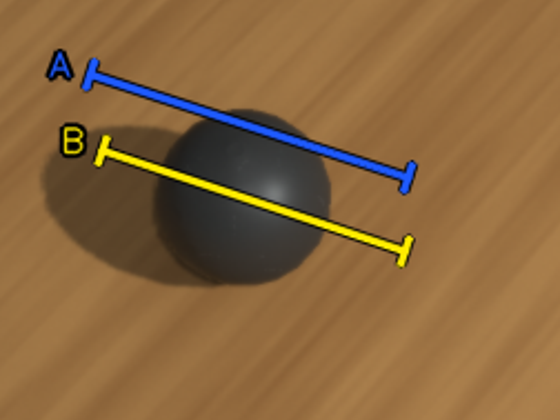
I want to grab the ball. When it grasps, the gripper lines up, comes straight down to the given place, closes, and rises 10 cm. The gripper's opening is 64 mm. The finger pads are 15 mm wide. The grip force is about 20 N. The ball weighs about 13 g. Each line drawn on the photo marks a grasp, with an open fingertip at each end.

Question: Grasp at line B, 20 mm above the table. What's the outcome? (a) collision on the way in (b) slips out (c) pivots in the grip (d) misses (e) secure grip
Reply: e
